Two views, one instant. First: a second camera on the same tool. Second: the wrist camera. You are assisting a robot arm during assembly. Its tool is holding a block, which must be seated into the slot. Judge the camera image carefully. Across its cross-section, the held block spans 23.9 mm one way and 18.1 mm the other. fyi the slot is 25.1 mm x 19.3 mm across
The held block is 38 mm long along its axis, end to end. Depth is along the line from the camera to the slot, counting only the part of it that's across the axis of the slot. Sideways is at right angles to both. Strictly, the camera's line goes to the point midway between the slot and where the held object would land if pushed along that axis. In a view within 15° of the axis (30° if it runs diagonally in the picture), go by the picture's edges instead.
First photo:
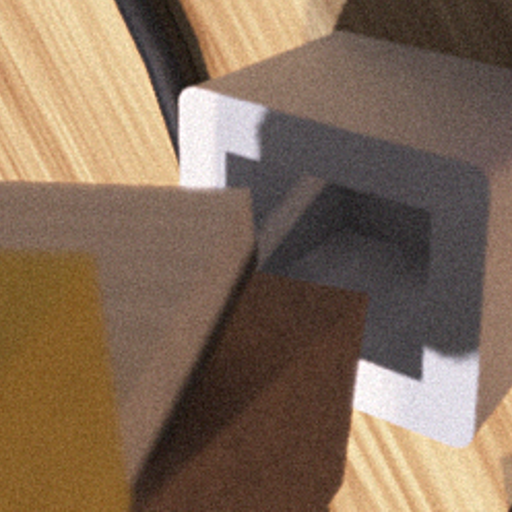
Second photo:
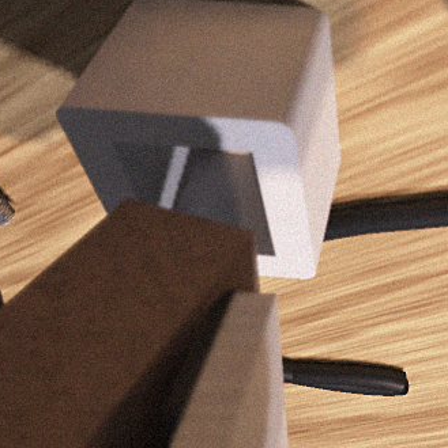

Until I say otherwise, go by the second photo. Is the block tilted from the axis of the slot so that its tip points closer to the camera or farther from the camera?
Farther
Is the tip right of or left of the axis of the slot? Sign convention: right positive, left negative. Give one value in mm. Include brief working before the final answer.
Tip at (202, 280), slot at (201, 204)
Gap along the axis ≈ 12.3 mm
Pushed straight in, it lands at (228, 208)
Its miss has a component of 26.9 px right
Scale that way ≈ 6.96 px/mm
Offset = 26.9 / 6.96 = 3.9 mm
So: 3.9
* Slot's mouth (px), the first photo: (321, 264)
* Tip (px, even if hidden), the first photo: (235, 361)
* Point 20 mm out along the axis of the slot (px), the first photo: (174, 372)
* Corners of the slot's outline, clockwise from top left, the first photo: (224, 150), (431, 212), (422, 383), (226, 310)
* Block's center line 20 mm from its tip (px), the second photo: (97, 407)
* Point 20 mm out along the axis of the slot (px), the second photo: (150, 330)
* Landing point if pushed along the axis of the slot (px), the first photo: (318, 297)
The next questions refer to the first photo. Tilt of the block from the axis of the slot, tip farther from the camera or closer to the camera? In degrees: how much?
Farther, 19°
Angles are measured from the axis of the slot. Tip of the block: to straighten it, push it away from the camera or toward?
Toward
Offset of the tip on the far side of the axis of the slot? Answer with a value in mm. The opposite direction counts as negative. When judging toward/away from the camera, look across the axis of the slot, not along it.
3.2
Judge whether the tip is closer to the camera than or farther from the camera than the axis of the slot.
Farther
